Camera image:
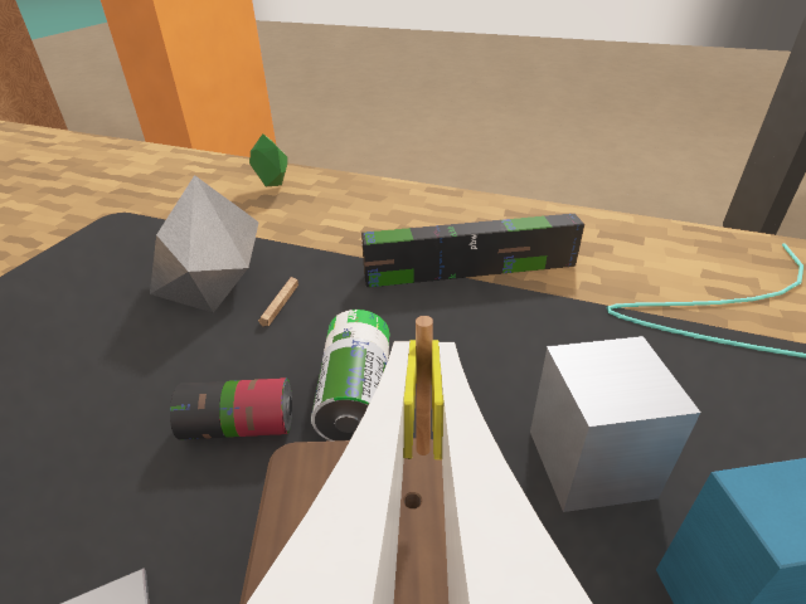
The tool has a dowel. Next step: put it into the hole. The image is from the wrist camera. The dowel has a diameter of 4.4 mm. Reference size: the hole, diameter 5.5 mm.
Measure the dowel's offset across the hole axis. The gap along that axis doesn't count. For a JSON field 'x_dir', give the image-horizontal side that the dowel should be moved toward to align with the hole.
left
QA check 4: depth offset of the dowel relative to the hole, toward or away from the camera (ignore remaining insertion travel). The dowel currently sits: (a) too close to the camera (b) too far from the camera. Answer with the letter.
b
